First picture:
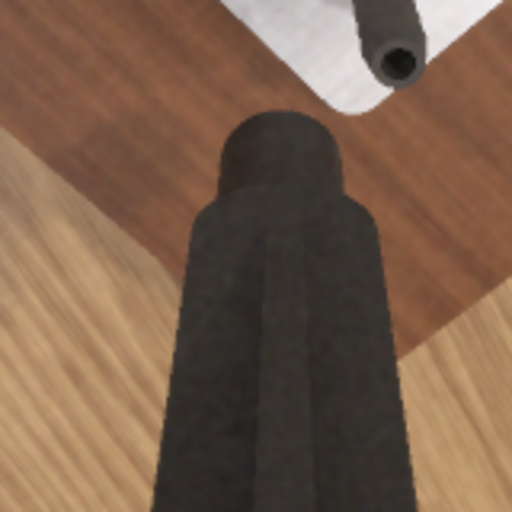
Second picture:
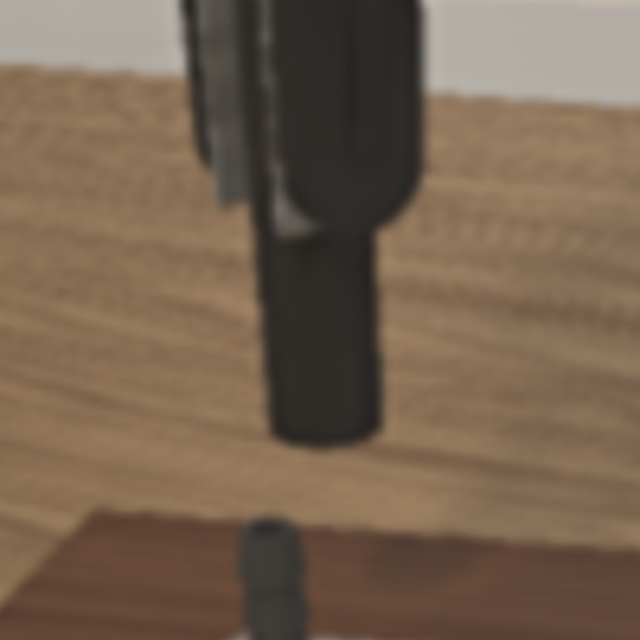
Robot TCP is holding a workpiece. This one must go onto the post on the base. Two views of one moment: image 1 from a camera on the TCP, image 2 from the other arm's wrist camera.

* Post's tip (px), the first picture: (398, 64)
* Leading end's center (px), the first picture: (281, 163)
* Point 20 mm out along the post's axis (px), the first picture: (419, 145)
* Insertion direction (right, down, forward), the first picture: [-0.01, -0.39, 0.92]
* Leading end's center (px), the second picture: (327, 428)
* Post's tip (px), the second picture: (268, 527)
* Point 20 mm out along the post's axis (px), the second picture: (252, 359)
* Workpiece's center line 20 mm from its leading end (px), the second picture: (316, 264)
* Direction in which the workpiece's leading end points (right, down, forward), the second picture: [0.05, 0.88, 0.47]
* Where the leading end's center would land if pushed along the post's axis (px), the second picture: (330, 468)
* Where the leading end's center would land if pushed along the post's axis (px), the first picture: (280, 141)
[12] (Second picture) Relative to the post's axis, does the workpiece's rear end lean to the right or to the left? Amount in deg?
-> 0°
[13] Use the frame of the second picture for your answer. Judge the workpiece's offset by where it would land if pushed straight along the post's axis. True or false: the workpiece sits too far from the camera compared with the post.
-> True
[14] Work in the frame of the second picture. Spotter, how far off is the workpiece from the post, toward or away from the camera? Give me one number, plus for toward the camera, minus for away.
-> -15 mm
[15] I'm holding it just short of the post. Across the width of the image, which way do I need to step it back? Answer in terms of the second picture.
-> To the left.
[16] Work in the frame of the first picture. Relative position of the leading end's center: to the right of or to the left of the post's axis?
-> Left
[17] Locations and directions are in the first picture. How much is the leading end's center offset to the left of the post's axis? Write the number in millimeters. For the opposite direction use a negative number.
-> +15
